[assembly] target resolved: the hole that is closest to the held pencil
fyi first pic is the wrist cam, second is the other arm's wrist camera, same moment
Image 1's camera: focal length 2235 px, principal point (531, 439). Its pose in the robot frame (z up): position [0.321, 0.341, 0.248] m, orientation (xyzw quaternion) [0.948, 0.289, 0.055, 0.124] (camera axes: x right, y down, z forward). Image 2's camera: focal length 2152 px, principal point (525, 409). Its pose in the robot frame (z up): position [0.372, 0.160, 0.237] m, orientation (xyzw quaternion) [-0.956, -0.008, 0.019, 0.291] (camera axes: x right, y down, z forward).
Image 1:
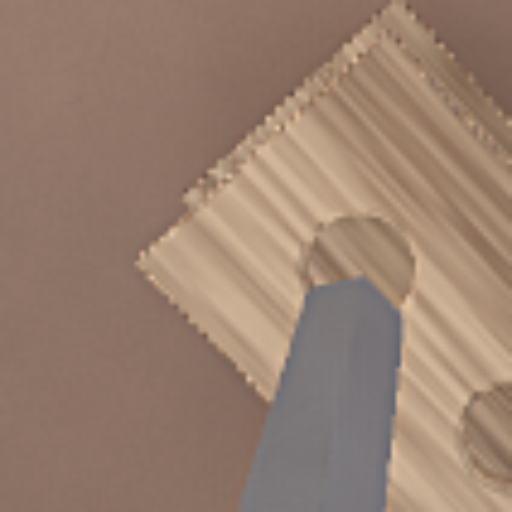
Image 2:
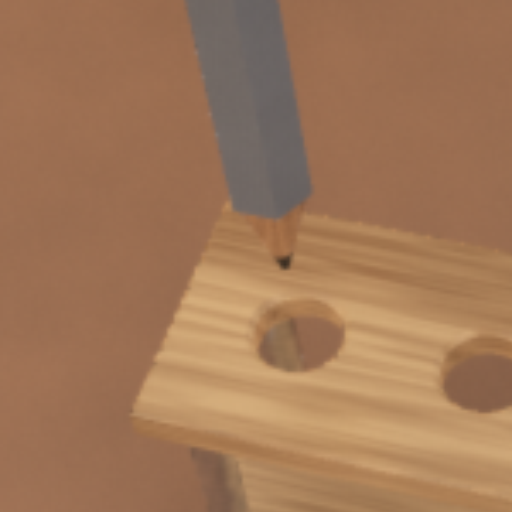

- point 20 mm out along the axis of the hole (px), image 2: (275, 218)
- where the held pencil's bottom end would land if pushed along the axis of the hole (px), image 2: (298, 330)
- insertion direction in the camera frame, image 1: [-0.03, -0.27, 0.96]
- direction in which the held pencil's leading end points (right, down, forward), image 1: [-0.03, -0.27, 0.96]

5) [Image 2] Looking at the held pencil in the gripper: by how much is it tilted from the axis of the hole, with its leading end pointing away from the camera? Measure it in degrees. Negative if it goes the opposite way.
0
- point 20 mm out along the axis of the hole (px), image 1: (350, 315)
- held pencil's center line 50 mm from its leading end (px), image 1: (322, 449)
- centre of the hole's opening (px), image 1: (360, 270)
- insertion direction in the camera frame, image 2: [0.03, 0.56, 0.83]
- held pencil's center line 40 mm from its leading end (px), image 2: (231, 2)

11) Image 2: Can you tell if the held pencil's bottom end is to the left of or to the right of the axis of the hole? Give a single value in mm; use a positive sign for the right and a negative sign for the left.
0.0
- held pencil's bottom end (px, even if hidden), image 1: (355, 296)
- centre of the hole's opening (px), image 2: (298, 330)
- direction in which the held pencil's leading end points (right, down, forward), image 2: [0.03, 0.56, 0.83]
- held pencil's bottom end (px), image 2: (285, 266)
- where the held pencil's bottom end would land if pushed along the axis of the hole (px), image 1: (360, 270)
